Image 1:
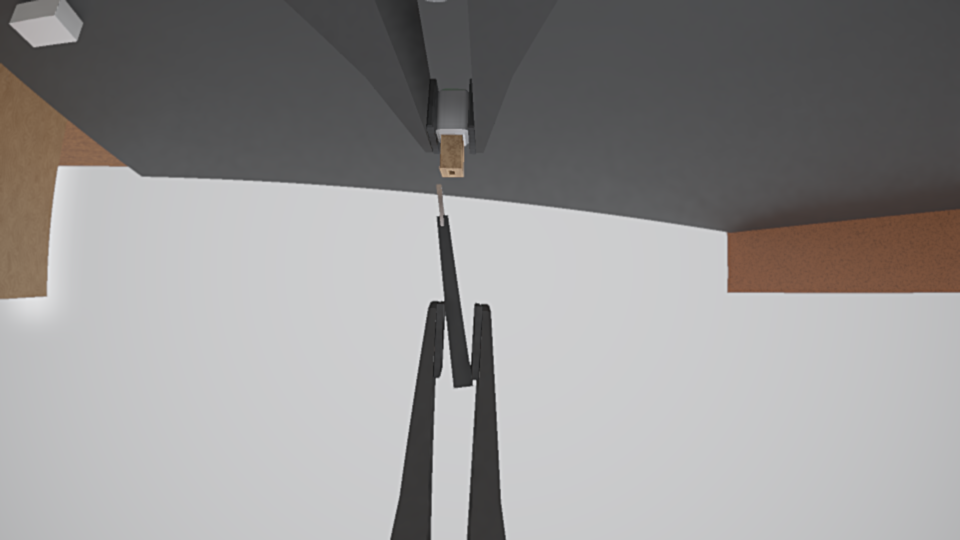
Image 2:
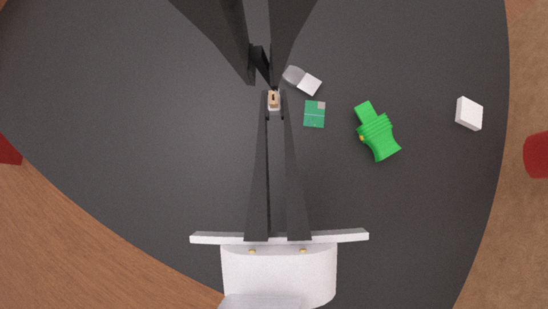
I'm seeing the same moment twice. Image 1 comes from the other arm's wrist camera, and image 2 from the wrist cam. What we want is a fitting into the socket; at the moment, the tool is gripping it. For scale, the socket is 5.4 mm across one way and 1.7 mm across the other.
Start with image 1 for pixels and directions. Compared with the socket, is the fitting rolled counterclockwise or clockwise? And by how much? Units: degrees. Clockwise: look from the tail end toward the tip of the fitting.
Hard to tell from this view: probably between 21° clockwise and 7° counterclockwise. I'd look again from closer, or from another side.
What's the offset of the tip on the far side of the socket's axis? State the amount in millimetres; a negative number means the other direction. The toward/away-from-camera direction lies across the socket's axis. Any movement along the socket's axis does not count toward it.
+2
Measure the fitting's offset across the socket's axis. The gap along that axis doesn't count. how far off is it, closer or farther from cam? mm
farther, 2 mm
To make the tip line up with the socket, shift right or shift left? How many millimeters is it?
Right, 4 mm
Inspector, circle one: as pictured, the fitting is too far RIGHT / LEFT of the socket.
Left
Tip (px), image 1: [439, 186]
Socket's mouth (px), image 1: [451, 172]
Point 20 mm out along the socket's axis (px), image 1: [449, 242]
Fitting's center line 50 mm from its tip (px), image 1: [460, 359]
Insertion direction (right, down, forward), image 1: [0.02, -1.00, 0.05]
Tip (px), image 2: [278, 93]
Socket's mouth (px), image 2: [273, 97]
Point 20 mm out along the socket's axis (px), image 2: [271, 86]
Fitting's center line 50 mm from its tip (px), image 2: [259, 58]
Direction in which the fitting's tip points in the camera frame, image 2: [0.19, 0.12, 0.97]
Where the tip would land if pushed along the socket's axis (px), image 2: [278, 94]
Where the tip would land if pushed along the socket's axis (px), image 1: [439, 174]
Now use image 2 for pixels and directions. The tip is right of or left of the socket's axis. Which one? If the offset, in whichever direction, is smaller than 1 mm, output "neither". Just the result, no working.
Right
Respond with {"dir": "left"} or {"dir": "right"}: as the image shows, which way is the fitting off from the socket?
{"dir": "right"}
